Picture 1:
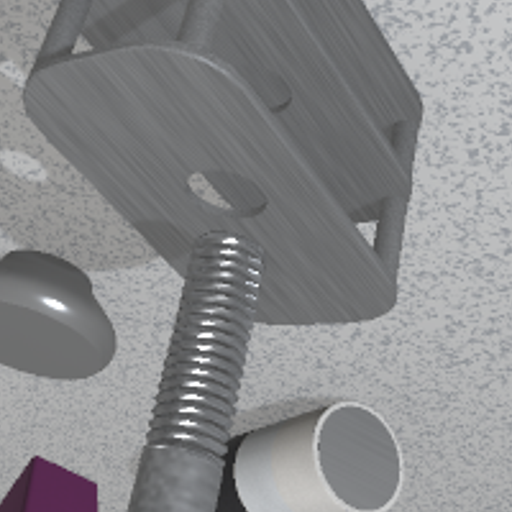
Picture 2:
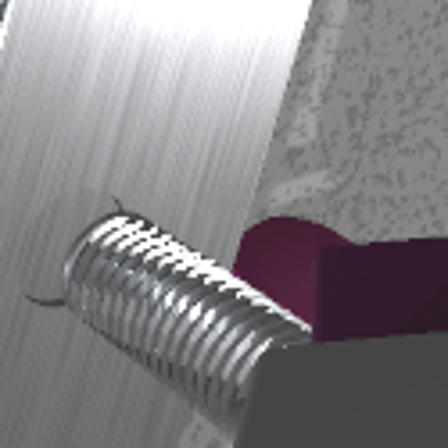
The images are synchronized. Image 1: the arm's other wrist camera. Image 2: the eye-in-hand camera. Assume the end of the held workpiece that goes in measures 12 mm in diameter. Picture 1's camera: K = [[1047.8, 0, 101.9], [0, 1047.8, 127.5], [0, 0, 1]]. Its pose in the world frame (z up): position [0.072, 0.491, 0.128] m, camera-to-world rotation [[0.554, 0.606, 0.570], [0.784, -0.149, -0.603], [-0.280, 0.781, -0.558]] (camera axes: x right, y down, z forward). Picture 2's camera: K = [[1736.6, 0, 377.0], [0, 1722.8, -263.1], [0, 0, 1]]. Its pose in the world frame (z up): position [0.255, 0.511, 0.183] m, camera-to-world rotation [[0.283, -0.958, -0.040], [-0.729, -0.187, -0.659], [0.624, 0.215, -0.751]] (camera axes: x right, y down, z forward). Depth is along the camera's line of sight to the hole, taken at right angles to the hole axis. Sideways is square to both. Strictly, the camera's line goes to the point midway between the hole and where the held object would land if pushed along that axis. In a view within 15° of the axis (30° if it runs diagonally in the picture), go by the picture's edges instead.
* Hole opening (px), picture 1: (225, 194)
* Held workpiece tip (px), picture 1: (230, 249)
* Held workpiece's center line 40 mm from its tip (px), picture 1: (172, 503)
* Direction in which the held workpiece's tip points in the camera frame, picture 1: [0.26, -0.82, 0.52]
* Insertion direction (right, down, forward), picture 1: [0.28, -0.78, 0.56]
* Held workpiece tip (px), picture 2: (108, 264)
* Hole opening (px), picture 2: (72, 248)
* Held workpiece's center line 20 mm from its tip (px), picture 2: (223, 347)
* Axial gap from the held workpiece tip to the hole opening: 0.90 cm
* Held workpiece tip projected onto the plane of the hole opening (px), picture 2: (65, 226)
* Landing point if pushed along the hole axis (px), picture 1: (242, 202)

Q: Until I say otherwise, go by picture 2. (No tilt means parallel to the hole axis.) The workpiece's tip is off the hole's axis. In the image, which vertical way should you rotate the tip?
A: Up

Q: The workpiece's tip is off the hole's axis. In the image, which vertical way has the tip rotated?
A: Down

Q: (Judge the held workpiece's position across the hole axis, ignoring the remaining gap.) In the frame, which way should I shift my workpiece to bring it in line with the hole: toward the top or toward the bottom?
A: bottom

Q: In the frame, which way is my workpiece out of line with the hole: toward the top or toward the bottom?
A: top

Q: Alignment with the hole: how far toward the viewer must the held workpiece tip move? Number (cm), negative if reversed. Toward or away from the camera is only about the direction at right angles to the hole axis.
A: -0.28

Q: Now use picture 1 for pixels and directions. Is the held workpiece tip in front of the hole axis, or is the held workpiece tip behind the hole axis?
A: Behind

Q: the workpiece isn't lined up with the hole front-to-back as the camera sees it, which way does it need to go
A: forward, toward the camera
